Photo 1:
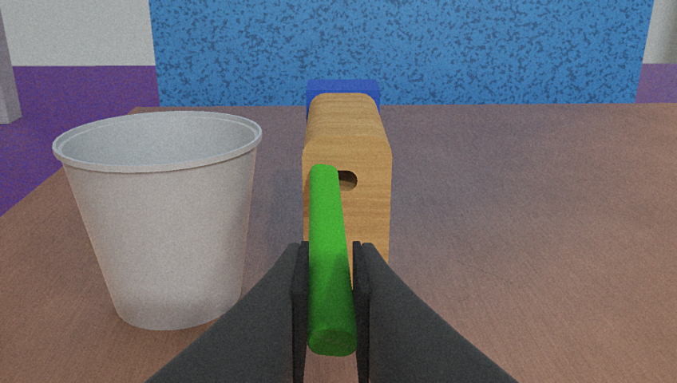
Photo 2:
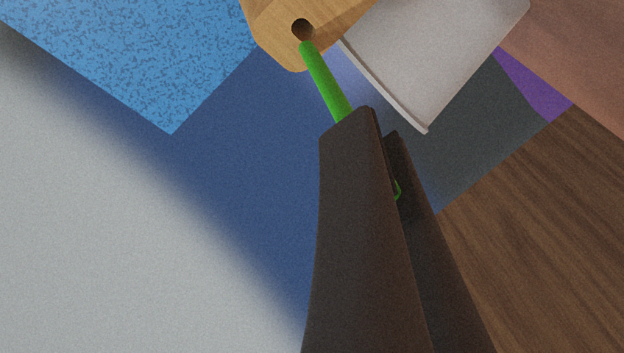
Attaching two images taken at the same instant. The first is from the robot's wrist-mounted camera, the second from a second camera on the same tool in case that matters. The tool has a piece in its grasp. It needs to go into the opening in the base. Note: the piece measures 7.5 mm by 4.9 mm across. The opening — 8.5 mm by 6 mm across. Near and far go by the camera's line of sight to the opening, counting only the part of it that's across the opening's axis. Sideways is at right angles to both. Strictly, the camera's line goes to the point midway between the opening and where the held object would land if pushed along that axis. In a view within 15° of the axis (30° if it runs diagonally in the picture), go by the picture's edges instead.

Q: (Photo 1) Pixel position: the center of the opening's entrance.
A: [341, 180]

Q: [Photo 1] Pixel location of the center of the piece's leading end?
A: [323, 172]

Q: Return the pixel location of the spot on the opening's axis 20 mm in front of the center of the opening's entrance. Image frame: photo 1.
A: [343, 210]

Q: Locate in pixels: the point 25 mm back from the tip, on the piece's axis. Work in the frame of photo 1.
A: [325, 210]

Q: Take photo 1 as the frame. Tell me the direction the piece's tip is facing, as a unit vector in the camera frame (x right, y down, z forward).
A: [-0.04, -0.37, 0.93]

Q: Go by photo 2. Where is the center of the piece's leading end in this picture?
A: [308, 50]

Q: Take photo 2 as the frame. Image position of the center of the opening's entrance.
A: [303, 30]

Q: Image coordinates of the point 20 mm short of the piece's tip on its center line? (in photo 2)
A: [323, 78]

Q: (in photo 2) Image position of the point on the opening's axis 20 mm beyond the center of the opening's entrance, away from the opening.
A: [319, 57]

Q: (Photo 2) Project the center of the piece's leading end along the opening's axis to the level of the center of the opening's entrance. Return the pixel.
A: [306, 47]

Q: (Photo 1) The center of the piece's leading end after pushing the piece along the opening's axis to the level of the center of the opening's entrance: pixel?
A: [323, 169]

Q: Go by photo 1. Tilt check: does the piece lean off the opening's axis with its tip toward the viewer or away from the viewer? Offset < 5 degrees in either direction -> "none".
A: none

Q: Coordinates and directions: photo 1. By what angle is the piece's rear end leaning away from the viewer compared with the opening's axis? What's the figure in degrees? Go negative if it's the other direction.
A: 0

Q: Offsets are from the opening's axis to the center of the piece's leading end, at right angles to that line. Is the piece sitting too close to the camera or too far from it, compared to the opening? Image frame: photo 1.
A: Too close

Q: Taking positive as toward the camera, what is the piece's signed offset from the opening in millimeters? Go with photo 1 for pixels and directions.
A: +3.2 mm

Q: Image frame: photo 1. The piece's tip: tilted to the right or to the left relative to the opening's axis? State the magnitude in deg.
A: 2 degrees left

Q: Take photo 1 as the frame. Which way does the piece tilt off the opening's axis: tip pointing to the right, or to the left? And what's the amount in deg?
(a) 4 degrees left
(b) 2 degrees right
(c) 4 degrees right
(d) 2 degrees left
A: d

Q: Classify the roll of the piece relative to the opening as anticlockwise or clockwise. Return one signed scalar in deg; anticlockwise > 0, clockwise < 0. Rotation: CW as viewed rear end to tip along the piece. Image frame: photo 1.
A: -8

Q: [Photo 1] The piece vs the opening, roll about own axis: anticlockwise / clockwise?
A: Clockwise

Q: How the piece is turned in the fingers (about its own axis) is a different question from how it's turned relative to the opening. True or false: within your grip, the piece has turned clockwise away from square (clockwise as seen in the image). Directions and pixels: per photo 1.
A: True

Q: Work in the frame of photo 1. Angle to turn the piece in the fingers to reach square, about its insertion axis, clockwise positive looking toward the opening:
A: -8°

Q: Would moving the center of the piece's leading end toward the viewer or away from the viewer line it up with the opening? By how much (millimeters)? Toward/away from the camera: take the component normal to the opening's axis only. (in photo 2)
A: 5.4 mm toward
